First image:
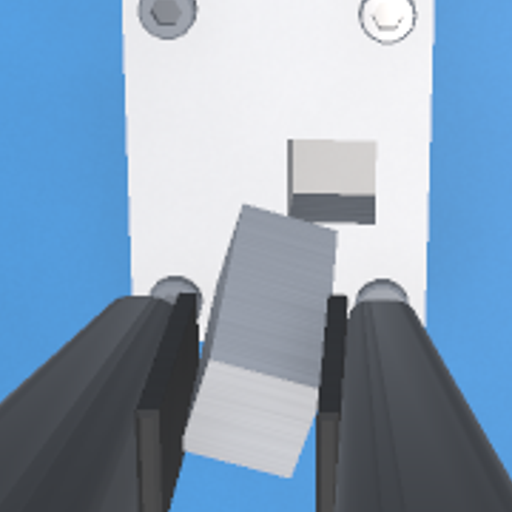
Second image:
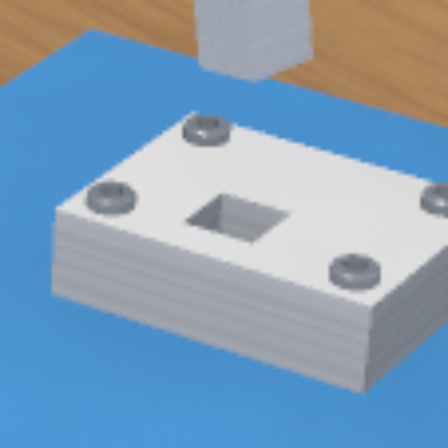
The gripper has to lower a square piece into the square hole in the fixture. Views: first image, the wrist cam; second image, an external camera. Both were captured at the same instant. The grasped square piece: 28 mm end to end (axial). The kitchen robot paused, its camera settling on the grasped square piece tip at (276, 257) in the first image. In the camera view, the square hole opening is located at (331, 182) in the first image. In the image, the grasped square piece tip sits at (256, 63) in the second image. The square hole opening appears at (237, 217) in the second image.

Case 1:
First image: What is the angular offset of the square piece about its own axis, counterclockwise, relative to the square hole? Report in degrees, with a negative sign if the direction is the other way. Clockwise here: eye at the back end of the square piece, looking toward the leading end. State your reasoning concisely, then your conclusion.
Across its leading end, its midline runs from (229, 243) to (323, 270)
Matched to the square hole, that would run from (227, 256) to (325, 258)
So it's rolled about 17° clockwise
So: -17

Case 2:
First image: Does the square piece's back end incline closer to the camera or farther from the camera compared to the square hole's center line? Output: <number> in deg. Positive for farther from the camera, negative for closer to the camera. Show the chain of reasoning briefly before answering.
Leading end at (276, 257)
20 mm back along its center line: (259, 368)
If it were straight, that would be at (260, 336)
The difference has a component of 32.9 px farther from the camera
At about 9.58 px/mm, that's 32.9 / 9.58 = 3.4 mm
Its back end leans asin(3.4 / 20) = 10° that way, so its leading end points closer to the camera
So: 10

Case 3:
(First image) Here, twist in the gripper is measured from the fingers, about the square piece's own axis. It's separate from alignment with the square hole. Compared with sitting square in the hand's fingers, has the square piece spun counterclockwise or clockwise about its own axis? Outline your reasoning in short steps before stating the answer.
Across its leading end, its midline runs from (229, 243) to (323, 270)
Square in the fingers, that would run from (227, 256) to (325, 258)
So it's rolled about 17° clockwise
So: Clockwise

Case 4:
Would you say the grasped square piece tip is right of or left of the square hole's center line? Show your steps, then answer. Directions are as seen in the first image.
Leading end at (276, 257), square hole at (331, 182)
Gap along the axis ≈ 20.3 mm
Pushed straight in, it lands at (289, 195)
Its miss has a component of 39.9 px left
Scale that way ≈ 8.14 px/mm
Offset = 39.9 / 8.14 = 4.9 mm
So: Left

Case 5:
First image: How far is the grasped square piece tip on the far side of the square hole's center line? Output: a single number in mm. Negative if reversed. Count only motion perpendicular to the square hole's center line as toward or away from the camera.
2.5

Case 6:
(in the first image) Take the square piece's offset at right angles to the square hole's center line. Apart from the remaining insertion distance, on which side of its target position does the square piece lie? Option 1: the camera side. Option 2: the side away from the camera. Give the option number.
2
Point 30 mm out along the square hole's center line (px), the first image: (320, 277)
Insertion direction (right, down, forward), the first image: [-0.01, -0.27, 0.96]
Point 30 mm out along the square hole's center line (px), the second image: (253, 11)
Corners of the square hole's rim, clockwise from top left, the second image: (182, 222), (222, 192), (291, 213), (252, 243)
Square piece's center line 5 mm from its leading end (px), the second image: (253, 27)
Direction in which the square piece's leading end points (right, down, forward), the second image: [0.14, 0.87, 0.48]
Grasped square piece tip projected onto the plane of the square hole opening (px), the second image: (244, 200)
